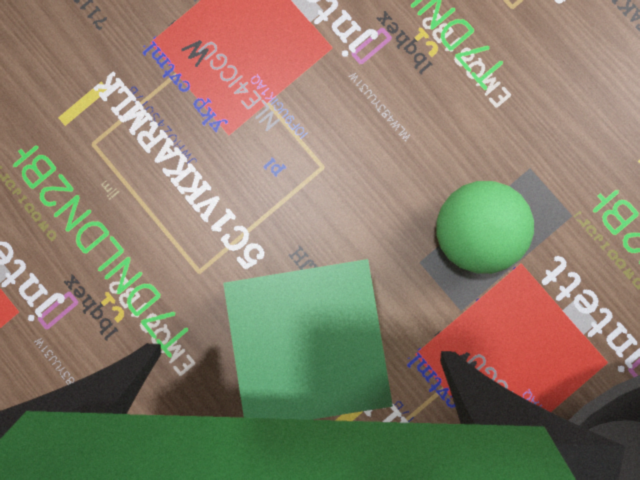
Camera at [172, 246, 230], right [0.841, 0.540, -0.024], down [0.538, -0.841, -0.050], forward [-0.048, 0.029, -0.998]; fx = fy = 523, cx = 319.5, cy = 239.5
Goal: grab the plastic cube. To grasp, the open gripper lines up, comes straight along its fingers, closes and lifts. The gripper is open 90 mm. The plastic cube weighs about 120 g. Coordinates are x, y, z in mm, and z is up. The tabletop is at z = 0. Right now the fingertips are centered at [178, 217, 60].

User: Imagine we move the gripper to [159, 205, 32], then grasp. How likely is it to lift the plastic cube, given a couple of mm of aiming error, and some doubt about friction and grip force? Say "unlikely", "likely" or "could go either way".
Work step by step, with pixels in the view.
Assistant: Open fingertips: [126, 335] and [364, 341]
Their height above the table: 32 mm
Way in: a finger hits the plastic cube at [376, 373].
Answer: unlikely

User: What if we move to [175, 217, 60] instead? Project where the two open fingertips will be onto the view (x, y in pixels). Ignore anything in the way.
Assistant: [153, 343] and [433, 350]

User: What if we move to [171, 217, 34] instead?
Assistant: [169, 327] and [410, 334]

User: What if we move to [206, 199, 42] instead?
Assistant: [214, 426] and [468, 434]
